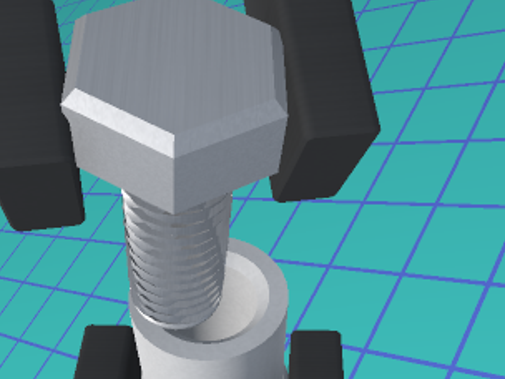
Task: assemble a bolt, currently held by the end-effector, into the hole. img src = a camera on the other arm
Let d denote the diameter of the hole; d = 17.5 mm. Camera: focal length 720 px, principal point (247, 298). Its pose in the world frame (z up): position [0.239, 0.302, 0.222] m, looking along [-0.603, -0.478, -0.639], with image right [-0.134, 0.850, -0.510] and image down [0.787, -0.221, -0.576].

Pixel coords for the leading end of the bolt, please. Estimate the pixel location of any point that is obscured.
(176, 292)
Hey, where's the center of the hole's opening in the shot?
(208, 293)
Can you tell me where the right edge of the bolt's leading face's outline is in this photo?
(218, 289)
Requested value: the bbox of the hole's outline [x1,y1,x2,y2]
[159, 257, 257, 333]
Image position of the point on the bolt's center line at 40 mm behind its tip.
(177, 118)
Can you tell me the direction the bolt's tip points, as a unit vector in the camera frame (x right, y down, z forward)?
[-0.09, 0.53, 0.84]
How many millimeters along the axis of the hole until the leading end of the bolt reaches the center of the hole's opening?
3 mm
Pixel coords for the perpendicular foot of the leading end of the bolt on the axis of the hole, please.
(207, 284)
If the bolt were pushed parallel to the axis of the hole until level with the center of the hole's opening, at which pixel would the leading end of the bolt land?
(177, 301)
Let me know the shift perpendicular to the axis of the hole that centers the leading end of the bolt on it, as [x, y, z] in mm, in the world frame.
[-2.4, 4.3, -2.6]
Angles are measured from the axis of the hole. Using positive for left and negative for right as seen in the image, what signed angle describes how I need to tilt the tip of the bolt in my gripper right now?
-4°
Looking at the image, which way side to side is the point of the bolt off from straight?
Left
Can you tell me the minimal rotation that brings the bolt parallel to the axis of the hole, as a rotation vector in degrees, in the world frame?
[6, -5, 3]
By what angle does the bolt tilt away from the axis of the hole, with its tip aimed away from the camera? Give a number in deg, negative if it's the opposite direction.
7
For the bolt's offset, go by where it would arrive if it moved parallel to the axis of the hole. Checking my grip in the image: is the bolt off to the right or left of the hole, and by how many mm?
Left, 5 mm
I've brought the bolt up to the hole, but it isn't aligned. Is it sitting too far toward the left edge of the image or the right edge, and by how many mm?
The left edge, 5 mm
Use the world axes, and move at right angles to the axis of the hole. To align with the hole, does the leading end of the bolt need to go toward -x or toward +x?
-x
